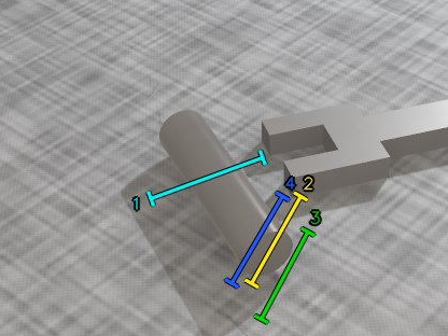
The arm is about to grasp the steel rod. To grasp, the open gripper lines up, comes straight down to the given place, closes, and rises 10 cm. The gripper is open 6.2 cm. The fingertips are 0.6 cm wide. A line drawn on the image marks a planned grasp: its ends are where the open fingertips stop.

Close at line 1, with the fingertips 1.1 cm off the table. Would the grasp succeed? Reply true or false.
true
